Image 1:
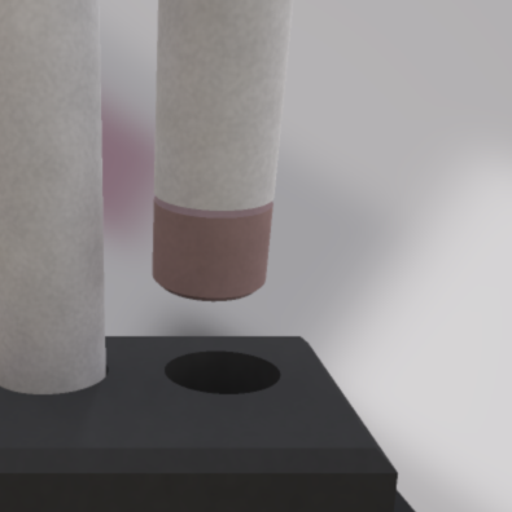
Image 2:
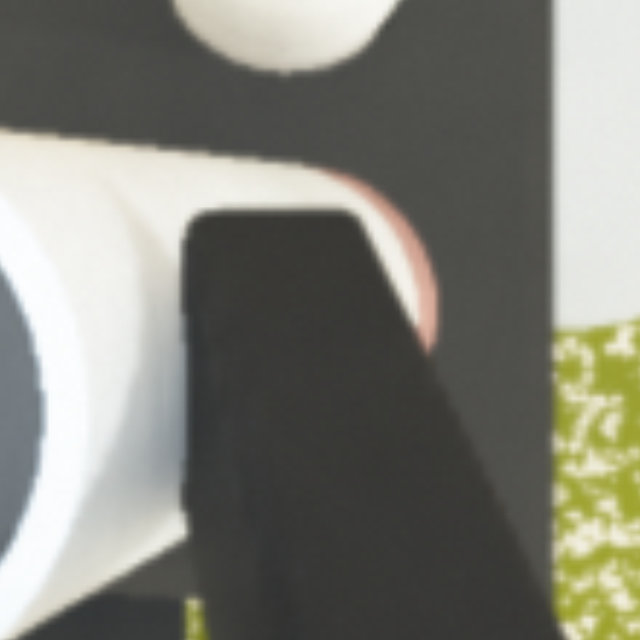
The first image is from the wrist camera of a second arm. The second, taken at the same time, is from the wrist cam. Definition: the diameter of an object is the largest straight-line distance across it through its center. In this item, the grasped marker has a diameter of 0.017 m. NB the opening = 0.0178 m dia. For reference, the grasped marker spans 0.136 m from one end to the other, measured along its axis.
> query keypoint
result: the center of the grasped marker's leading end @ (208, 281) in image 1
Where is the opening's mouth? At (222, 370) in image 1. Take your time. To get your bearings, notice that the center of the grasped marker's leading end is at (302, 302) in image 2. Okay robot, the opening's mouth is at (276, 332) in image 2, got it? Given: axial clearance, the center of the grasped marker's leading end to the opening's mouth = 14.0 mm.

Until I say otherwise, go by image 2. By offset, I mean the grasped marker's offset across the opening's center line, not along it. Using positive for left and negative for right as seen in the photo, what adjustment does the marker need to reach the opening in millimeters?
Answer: +1.5 mm
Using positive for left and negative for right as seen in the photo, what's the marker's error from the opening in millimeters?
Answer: -1.5 mm
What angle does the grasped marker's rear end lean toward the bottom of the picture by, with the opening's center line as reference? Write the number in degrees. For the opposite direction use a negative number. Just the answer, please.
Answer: 0
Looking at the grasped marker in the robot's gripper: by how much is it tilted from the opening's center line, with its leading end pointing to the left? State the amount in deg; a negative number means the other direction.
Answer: -9
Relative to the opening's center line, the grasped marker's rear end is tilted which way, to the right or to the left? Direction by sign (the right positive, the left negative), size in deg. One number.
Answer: -9
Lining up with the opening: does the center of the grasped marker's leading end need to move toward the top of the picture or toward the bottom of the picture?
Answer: Down
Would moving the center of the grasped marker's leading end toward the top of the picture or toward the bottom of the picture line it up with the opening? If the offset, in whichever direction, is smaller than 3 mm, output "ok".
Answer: ok
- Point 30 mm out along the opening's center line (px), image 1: (228, 174)
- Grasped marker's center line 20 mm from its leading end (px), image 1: (216, 147)
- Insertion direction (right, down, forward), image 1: [0.00, 0.96, 0.29]
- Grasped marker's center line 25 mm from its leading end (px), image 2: (244, 314)
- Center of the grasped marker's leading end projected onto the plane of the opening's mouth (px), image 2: (298, 298)
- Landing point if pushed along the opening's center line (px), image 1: (205, 367)
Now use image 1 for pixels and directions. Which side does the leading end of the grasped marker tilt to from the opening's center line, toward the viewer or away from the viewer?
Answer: Away
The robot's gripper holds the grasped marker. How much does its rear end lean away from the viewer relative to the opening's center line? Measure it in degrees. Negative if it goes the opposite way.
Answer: -8
